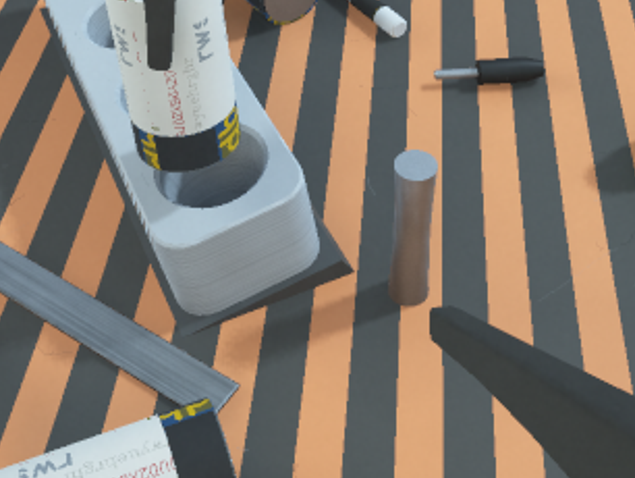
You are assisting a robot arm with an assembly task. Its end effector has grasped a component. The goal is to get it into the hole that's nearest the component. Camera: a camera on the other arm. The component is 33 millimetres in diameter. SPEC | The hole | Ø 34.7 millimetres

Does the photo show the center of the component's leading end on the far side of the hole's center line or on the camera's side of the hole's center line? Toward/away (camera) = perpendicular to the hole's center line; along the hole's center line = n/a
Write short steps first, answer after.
Tip at [188, 139], hole at [211, 163]
Gap along the axis ≈ 11.7 mm
Pushed straight in, it lands at [197, 164]
Its miss has a component of 3.5 px away from the camera
Scale that way ≈ 2.22 px/mm
Offset = 3.5 / 2.22 = 1.6 mm
Answer: Far side
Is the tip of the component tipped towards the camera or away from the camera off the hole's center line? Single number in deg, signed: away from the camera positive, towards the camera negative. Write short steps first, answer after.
If it were straight, the component would be seen about 46° from end-on
It's seen about 53° from end-on
Its back end leans 53 - 46 = 7° away from the camera, so its tip points towards the camera
Answer: -7
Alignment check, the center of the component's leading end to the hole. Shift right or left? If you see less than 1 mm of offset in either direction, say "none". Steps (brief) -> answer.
Tip at [188, 139], hole at [211, 163]
Gap along the axis ≈ 11.7 mm
Pushed straight in, it lands at [197, 164]
Its miss has a component of 13.7 px left
Scale that way ≈ 3.13 px/mm
Offset = 13.7 / 3.13 = 4.4 mm
Answer: Right
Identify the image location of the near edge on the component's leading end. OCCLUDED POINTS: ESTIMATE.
[199, 170]
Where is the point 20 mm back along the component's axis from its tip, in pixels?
[179, 87]
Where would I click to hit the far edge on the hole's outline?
[199, 127]
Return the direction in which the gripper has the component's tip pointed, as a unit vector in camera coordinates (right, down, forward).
[0.07, 0.85, 0.52]
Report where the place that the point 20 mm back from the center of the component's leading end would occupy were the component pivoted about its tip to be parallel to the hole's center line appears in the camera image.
[174, 94]
